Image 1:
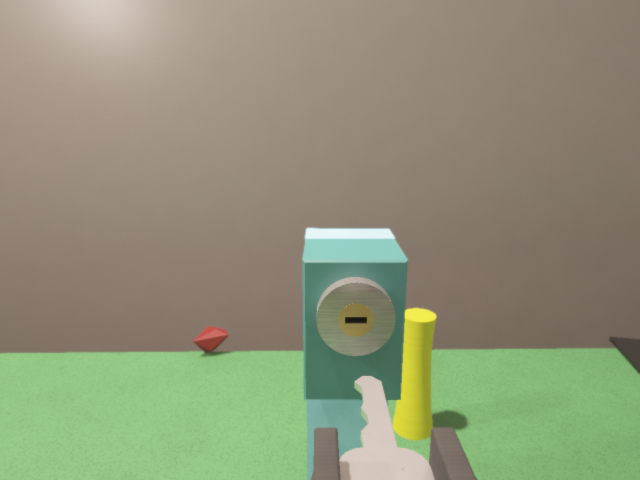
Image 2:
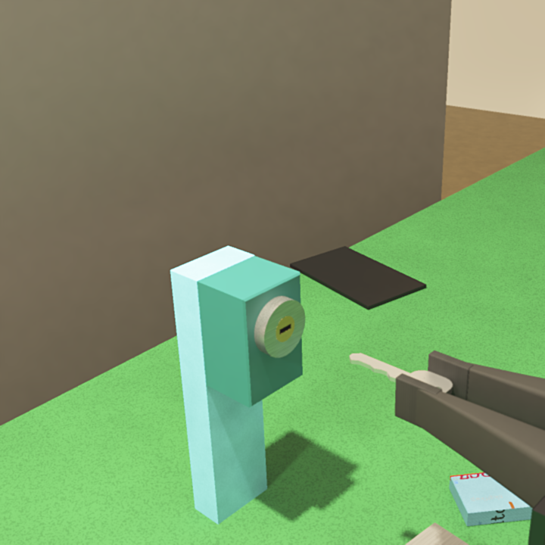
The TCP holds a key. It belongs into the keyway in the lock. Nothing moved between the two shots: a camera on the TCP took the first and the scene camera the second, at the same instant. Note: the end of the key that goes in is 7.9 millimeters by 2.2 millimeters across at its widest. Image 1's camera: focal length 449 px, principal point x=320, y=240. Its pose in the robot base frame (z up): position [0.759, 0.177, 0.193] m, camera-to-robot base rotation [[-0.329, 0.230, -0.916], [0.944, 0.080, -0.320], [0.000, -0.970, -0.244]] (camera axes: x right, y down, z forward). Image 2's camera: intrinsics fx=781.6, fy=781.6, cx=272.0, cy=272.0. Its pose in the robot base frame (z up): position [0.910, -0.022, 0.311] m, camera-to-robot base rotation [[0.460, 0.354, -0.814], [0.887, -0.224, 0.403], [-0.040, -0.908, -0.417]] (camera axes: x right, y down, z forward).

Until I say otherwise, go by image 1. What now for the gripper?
It's lined up and straight, so guide it straight in.
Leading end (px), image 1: x=366, y=379
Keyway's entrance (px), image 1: x=356, y=320
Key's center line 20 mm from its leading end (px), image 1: x=374, y=422
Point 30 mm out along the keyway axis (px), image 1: x=362, y=358
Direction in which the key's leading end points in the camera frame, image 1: [0.00, -0.24, 0.97]
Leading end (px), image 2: x=350, y=356
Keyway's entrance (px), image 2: x=285, y=329
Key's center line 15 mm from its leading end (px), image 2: x=376, y=367
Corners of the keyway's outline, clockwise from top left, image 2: x=279, y=329, x=290, y=323, x=291, y=328, x=279, y=334
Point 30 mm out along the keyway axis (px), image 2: x=330, y=348
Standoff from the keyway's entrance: 42.2 mm
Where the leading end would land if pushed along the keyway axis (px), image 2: x=285, y=328
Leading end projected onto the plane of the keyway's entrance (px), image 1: x=356, y=319
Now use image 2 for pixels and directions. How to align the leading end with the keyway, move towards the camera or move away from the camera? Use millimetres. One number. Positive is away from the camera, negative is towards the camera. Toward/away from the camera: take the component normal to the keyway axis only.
-0.1
